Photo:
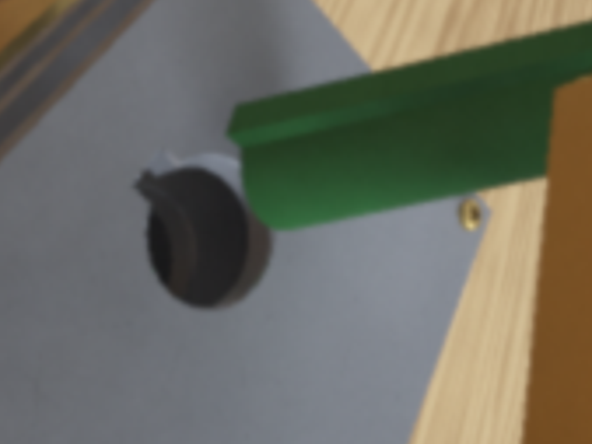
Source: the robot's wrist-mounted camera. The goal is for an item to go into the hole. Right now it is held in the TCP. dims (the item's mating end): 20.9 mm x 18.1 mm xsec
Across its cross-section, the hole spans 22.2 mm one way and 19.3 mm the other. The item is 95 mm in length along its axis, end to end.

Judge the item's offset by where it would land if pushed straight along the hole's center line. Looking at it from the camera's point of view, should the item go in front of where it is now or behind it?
front

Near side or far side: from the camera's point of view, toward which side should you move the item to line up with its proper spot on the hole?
Near side

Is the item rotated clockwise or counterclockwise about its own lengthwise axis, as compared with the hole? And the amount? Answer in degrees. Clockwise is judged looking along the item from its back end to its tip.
Counterclockwise, 15.6 degrees

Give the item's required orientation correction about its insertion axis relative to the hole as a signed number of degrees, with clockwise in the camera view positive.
15.6°

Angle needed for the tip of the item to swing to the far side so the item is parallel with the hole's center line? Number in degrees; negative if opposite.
8.4

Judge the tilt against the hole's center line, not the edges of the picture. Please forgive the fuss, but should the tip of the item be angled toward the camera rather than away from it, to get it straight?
No
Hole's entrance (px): x=214, y=230
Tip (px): x=284, y=163
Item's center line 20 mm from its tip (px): x=413, y=134
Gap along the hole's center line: 6.9 mm
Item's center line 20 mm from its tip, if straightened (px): x=397, y=124
